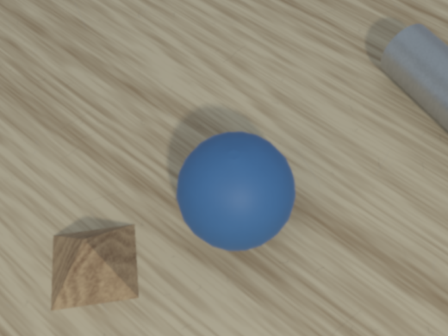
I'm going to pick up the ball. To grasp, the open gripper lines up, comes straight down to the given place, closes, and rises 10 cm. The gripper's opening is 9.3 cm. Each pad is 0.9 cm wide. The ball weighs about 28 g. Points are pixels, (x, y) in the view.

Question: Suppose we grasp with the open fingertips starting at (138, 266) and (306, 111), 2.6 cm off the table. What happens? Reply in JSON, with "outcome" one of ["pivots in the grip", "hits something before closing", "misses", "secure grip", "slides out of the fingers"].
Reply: {"outcome": "secure grip"}
